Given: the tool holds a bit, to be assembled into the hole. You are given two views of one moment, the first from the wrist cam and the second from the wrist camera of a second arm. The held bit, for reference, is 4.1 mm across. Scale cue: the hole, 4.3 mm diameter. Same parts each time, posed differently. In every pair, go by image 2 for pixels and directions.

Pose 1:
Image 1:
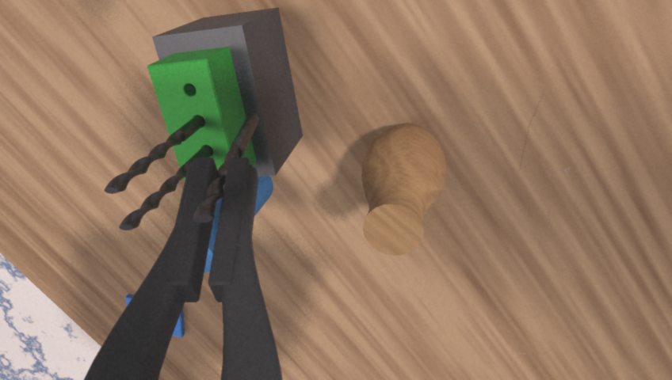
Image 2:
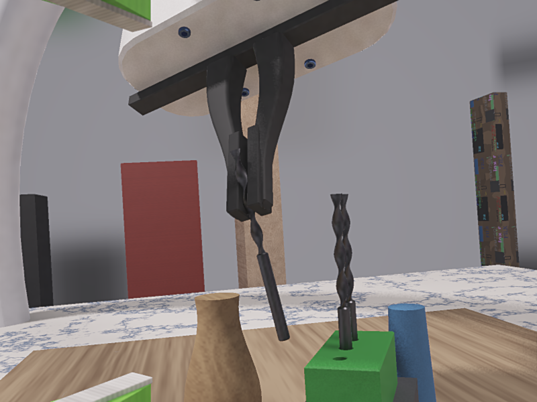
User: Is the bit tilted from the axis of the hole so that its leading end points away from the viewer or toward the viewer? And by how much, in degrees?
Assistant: Toward, 2 degrees
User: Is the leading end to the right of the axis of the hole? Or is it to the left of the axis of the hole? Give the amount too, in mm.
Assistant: Left, 17.1 mm
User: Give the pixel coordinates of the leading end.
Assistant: (284, 339)
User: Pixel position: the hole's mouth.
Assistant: (339, 358)

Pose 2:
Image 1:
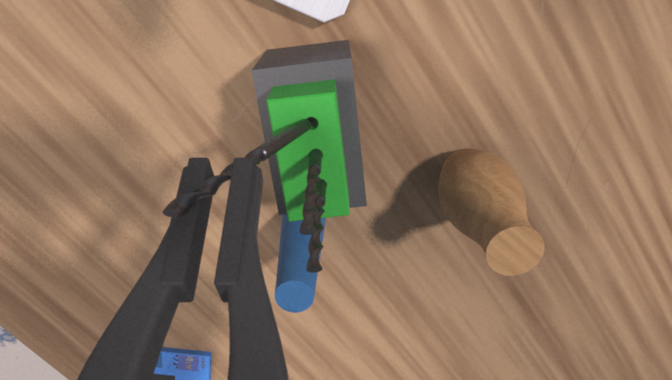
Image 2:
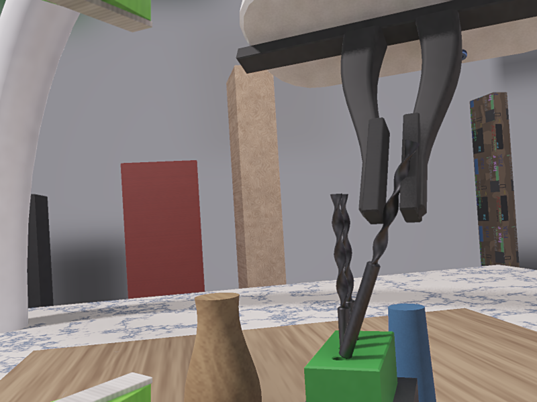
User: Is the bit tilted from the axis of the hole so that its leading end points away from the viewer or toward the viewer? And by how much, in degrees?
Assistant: Away, 8 degrees
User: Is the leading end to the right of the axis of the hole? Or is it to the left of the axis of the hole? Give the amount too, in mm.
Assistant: Right, 1.6 mm
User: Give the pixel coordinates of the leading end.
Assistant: (344, 356)
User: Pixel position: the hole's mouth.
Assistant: (339, 358)
